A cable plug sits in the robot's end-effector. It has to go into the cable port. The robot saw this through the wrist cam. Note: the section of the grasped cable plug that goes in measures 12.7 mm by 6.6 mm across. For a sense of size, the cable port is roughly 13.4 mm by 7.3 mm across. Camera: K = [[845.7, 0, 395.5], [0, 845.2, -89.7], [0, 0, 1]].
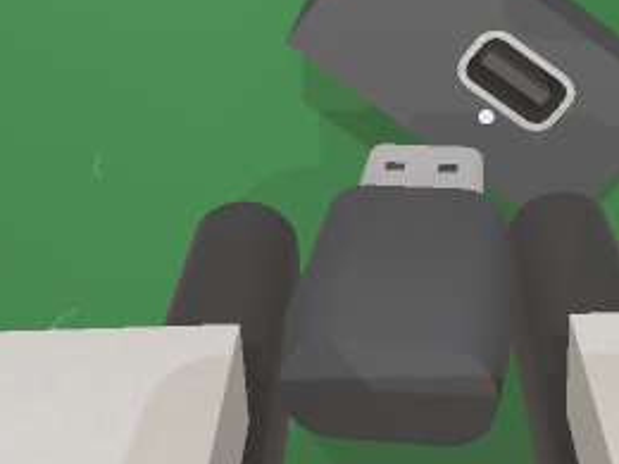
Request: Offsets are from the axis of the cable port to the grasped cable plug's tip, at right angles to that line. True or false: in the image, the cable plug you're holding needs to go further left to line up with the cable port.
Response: False
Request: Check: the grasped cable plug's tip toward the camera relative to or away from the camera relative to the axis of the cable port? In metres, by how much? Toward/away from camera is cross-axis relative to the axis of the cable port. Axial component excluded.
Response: away, 0.001 m
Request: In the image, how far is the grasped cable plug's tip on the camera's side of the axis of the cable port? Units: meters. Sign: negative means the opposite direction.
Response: -0.001
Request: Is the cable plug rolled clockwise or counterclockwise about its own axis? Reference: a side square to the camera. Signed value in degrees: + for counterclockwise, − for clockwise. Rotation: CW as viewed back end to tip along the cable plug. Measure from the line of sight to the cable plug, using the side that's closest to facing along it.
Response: 10
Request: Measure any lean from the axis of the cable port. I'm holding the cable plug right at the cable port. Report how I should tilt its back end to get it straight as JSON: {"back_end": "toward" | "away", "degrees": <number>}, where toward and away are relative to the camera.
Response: {"back_end": "away", "degrees": 3}
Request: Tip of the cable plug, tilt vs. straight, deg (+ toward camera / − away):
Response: -3°
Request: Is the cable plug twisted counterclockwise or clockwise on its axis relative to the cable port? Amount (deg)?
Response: counterclockwise, 38°
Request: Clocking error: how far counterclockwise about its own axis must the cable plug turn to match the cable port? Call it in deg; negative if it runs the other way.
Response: -38
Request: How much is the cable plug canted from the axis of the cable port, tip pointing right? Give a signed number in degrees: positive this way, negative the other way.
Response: 4
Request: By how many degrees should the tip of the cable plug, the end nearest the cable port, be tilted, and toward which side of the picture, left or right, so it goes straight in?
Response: 4° to the left
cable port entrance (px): (516, 81)
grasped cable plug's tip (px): (426, 171)
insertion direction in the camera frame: [0.05, -0.23, 0.97]
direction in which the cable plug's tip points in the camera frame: [0.12, -0.18, 0.98]
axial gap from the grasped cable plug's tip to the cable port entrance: 0.019 m
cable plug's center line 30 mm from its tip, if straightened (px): (418, 377)
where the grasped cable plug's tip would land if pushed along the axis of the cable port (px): (429, 95)
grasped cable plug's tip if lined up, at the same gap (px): (530, 155)
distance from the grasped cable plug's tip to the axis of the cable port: 0.012 m
